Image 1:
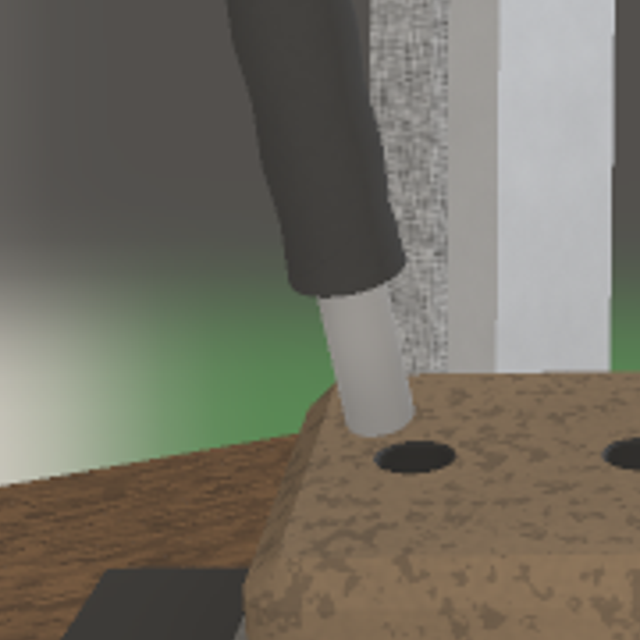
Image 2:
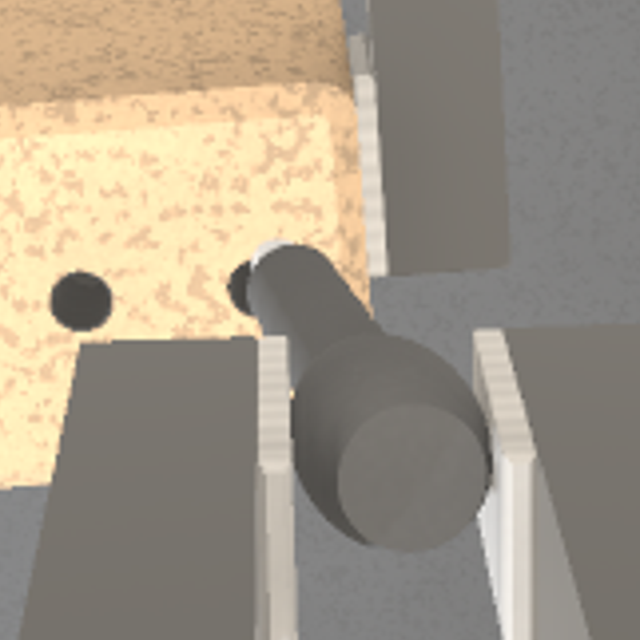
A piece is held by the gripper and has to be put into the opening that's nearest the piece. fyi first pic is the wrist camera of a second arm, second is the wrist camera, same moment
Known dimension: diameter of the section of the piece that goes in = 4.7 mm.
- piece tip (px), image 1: [380, 419]
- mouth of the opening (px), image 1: [415, 457]
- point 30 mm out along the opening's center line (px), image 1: [394, 43]
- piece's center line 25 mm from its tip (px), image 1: [306, 82]
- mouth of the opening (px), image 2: [260, 288]
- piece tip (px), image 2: [277, 263]
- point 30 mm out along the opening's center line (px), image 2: [259, 420]
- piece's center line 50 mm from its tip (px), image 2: [366, 405]
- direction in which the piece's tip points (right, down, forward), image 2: [-0.14, -0.08, 0.99]
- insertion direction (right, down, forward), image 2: [-0.02, -0.22, 0.97]
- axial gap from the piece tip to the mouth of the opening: 4.5 mm
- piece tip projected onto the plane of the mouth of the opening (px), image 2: [276, 247]
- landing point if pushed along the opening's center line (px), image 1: [384, 479]
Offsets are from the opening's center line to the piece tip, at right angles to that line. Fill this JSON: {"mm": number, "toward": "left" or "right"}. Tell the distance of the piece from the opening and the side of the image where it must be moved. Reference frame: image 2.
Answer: {"mm": 1.5, "toward": "left"}
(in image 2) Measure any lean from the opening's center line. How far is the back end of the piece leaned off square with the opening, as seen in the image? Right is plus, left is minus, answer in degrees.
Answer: 7°
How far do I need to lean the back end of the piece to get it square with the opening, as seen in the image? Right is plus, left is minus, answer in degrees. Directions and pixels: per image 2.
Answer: -7°
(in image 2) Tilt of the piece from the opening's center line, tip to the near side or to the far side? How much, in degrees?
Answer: far side, 8 degrees
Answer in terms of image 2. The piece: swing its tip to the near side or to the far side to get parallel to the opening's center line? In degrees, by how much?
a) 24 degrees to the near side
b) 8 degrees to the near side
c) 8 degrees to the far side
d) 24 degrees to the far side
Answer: b
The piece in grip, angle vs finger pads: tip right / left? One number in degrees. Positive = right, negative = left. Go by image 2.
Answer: -7
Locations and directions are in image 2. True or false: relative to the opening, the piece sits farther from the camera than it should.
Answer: False
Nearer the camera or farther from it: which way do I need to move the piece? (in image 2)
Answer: Farther from it.
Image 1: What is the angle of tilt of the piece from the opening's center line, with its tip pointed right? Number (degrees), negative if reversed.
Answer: 8
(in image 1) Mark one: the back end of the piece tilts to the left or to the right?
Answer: left
